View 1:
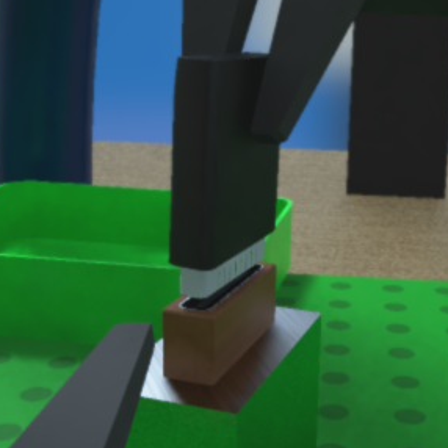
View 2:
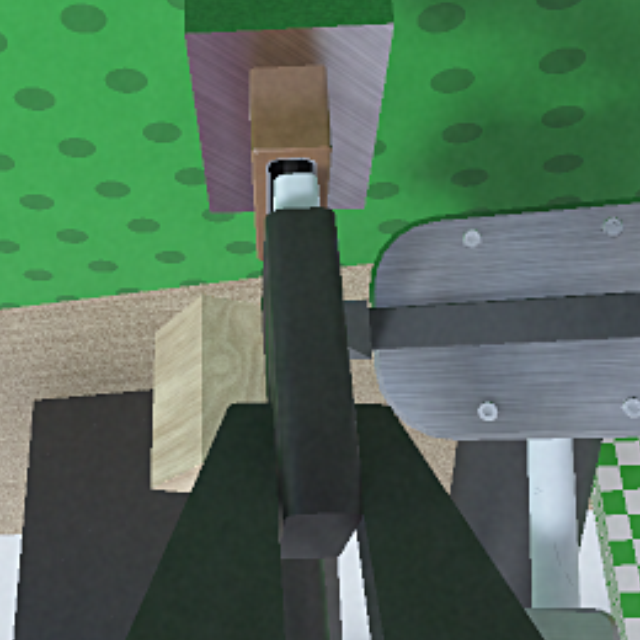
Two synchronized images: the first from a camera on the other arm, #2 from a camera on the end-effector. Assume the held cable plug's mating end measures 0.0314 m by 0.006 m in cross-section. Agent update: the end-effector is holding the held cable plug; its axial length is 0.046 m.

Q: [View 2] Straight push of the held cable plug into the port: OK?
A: Not yet. Turn the held cable plug 2.1° counterclockwise, as seen from its back end. Then slide it straight in.
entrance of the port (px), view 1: (224, 284)
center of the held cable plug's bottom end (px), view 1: (224, 274)
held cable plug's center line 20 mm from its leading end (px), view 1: (228, 183)
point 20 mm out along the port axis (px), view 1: (225, 193)
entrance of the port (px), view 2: (290, 211)
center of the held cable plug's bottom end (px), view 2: (291, 223)
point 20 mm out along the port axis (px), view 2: (295, 334)
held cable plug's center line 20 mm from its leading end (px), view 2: (301, 347)
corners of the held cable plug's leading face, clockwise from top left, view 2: (275, 173), (318, 171), (305, 265), (269, 267)
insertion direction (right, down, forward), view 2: [0.02, -0.89, 0.45]
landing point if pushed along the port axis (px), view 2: (291, 211)
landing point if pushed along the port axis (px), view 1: (224, 284)
